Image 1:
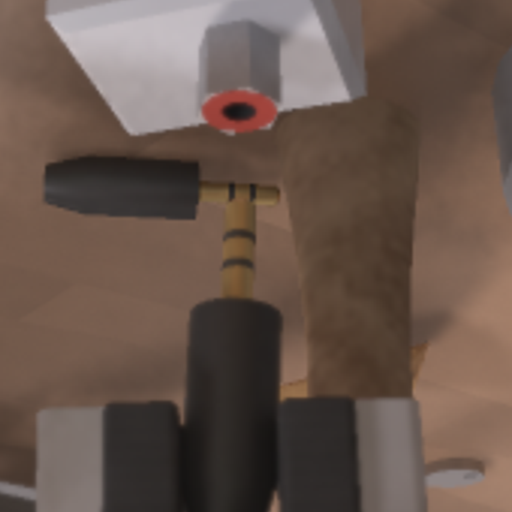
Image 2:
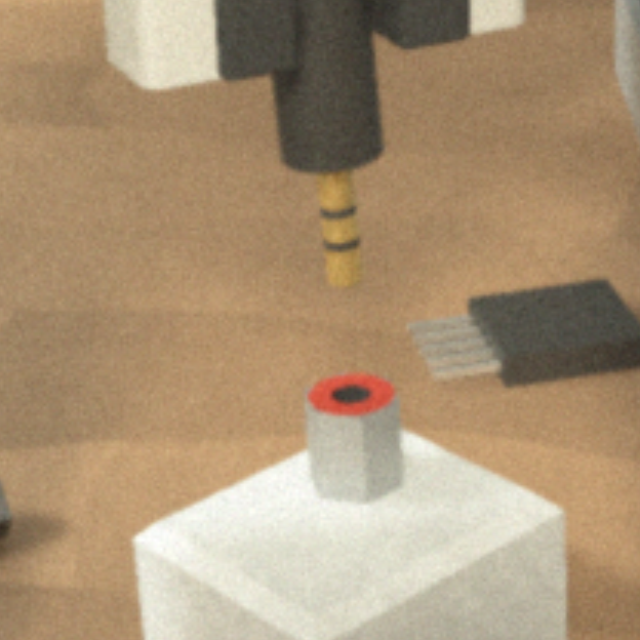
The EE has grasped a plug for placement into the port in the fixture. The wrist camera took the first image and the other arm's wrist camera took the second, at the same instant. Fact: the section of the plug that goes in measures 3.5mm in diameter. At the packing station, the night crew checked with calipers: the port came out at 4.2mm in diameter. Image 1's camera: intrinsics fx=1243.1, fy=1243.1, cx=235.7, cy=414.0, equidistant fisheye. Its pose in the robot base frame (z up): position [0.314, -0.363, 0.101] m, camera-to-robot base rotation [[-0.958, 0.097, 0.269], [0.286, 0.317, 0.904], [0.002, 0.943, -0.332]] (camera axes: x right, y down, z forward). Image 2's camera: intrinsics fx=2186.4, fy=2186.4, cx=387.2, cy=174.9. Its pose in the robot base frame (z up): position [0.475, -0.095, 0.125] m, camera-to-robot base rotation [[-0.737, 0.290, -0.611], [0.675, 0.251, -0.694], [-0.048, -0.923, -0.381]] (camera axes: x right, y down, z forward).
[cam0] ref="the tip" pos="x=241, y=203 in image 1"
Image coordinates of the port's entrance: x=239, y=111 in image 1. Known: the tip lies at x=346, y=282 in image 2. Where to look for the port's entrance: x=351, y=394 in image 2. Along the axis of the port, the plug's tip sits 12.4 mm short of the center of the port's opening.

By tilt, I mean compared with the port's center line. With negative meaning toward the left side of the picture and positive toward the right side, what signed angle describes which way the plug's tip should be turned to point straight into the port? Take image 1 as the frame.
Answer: -2°
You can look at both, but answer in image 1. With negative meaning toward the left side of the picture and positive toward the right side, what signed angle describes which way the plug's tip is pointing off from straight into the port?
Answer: +2°
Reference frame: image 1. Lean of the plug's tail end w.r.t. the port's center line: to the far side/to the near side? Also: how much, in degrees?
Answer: 0°
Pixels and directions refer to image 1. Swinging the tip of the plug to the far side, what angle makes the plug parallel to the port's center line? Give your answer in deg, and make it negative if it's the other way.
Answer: 0
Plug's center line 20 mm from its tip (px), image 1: x=233, y=368
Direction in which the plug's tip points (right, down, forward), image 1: [0.04, -0.94, 0.34]
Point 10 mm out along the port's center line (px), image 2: x=346, y=305
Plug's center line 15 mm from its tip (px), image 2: x=331, y=143
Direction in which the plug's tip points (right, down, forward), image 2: [0.09, 0.92, 0.39]
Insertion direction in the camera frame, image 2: [0.05, 0.92, 0.38]
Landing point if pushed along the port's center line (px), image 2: x=352, y=394
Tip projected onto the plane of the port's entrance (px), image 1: x=240, y=111
